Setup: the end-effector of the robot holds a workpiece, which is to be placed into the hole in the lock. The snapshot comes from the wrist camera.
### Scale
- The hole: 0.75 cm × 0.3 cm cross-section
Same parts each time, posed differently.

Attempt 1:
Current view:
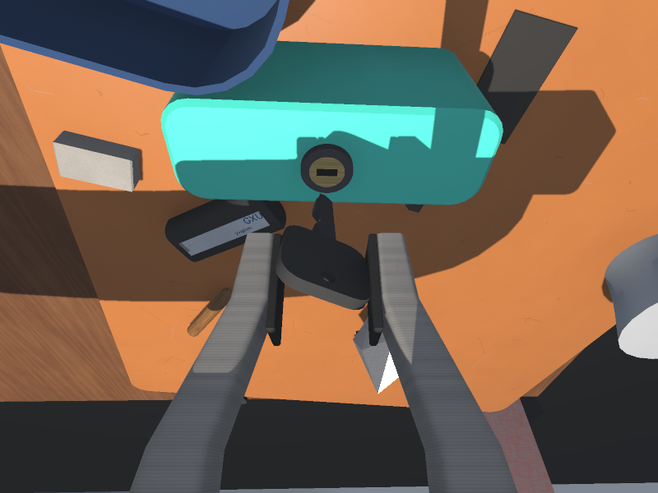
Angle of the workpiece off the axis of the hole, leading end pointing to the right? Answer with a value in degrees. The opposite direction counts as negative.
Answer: -1
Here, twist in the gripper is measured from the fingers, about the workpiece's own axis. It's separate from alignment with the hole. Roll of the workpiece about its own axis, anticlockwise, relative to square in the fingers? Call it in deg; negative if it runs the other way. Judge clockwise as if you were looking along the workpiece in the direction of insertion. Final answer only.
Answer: -26
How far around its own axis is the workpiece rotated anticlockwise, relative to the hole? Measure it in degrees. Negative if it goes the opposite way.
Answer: -24
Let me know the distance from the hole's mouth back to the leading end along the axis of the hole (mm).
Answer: 10.7 mm

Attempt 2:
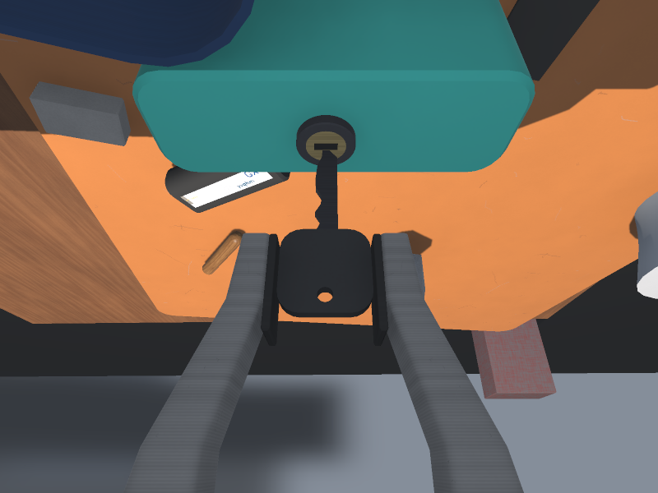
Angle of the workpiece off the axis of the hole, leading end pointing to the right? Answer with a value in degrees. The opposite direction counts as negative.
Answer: 0
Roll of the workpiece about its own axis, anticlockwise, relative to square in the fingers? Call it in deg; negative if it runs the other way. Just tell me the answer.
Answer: 0
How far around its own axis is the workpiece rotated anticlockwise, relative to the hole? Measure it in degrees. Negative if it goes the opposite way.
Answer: 0
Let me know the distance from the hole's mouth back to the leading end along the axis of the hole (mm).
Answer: 2.7 mm

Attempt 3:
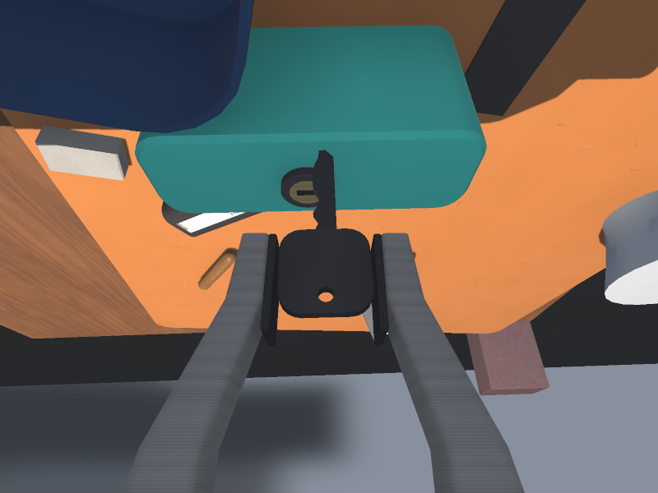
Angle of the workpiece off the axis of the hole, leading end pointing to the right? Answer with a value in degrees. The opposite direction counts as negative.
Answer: 0
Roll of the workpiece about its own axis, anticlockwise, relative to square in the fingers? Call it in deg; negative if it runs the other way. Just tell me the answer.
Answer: 0
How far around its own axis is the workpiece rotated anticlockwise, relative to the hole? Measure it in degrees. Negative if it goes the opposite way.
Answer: 0
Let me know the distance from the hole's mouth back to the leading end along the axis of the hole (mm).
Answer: 0.1 mm

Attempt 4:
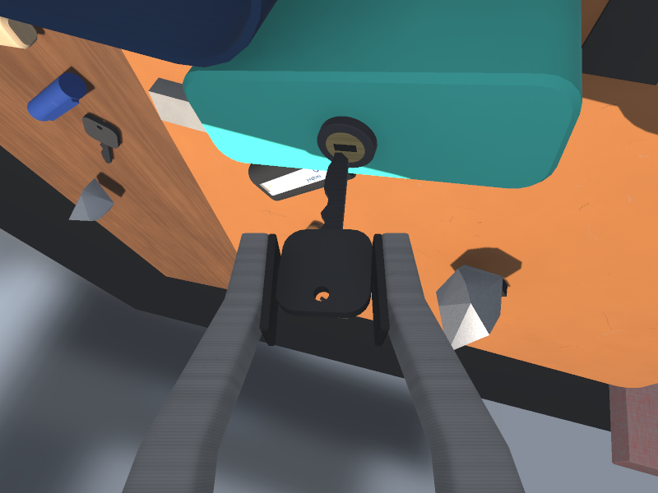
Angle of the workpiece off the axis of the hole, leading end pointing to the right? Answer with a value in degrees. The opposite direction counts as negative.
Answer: -10
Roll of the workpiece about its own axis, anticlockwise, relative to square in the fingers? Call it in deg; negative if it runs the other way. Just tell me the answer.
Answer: 8
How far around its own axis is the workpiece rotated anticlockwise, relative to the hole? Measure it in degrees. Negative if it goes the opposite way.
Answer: -4
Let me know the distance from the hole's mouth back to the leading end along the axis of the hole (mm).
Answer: 2.7 mm

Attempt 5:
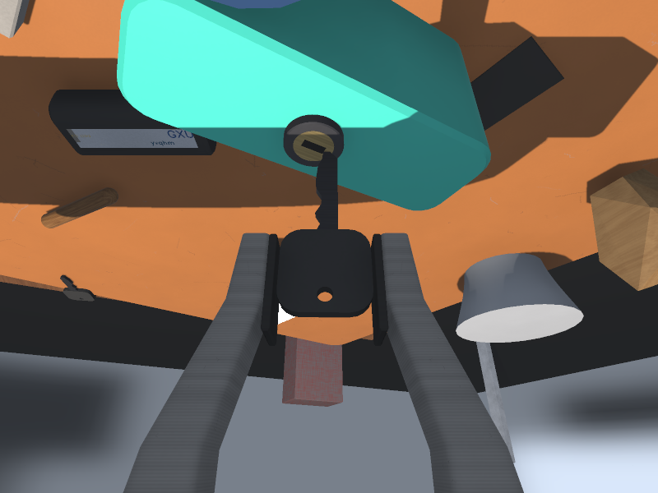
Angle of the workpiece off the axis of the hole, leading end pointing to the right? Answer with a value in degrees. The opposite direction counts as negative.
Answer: 0
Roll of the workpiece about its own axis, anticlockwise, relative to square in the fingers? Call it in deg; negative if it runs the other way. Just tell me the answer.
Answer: 0
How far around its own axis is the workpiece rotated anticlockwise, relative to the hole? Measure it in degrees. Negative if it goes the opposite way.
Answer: 29
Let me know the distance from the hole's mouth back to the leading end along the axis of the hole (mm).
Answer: 1.2 mm

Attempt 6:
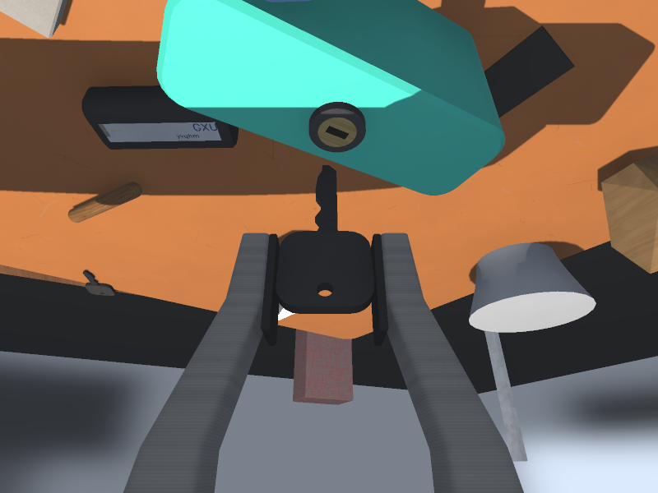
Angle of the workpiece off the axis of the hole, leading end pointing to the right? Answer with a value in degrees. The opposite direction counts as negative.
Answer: 0
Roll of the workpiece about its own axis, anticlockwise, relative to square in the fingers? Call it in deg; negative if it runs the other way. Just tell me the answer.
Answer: 0
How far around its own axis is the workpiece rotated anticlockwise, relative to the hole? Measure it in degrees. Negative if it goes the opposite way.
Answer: 27
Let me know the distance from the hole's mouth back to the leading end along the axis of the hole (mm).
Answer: 11.5 mm

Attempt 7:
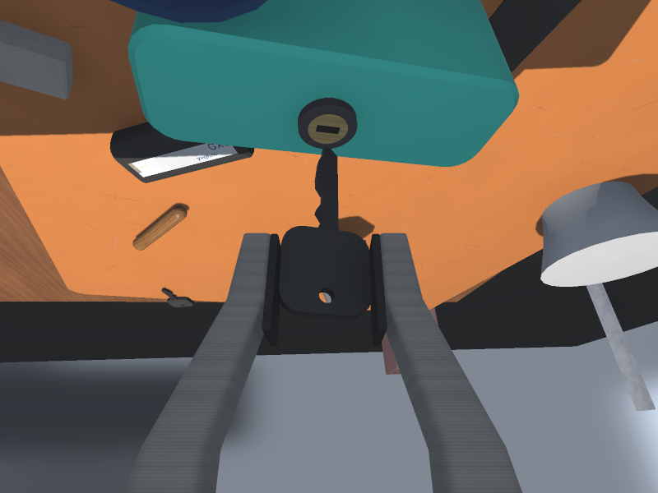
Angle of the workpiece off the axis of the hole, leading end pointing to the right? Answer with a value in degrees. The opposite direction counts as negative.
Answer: 4
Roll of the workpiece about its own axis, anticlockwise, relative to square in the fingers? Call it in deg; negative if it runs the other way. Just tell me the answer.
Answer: -14
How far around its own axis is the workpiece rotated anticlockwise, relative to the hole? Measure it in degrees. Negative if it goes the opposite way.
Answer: -2
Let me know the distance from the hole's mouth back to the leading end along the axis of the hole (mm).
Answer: 7.9 mm

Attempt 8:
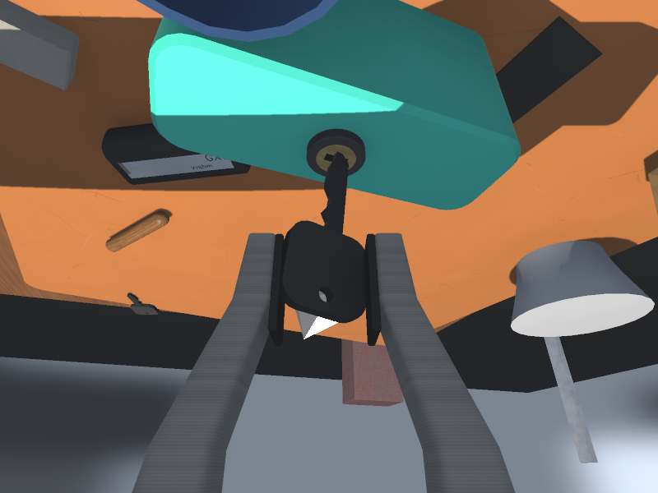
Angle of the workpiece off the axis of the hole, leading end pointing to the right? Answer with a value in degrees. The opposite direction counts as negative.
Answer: 5
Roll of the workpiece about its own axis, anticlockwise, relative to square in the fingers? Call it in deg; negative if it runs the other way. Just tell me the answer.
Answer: -31
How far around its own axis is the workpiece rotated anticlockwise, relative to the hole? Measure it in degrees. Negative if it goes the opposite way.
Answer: -11
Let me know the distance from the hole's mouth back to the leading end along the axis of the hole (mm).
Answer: 0.3 mm
